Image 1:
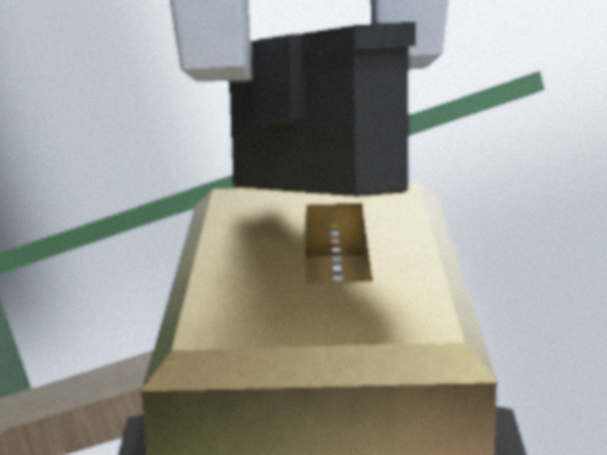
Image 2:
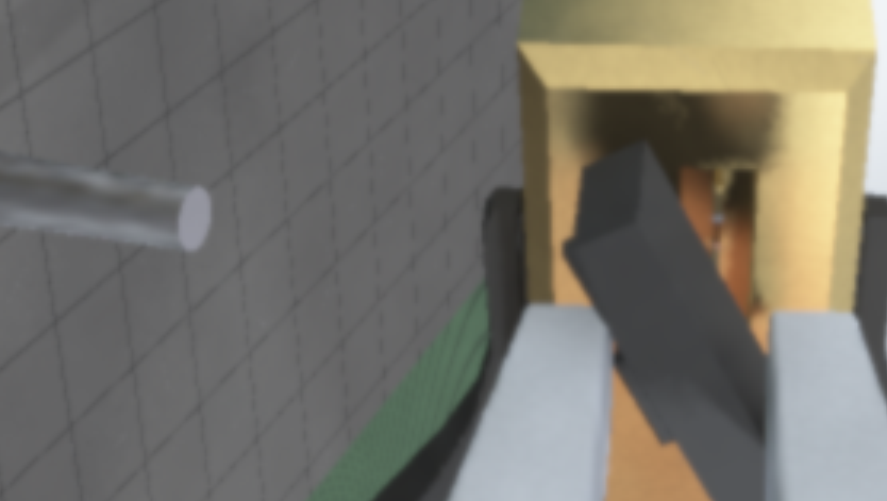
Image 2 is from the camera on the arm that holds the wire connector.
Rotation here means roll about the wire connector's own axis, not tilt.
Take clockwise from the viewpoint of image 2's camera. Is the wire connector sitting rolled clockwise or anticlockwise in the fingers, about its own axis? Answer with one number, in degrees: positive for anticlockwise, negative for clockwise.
+27
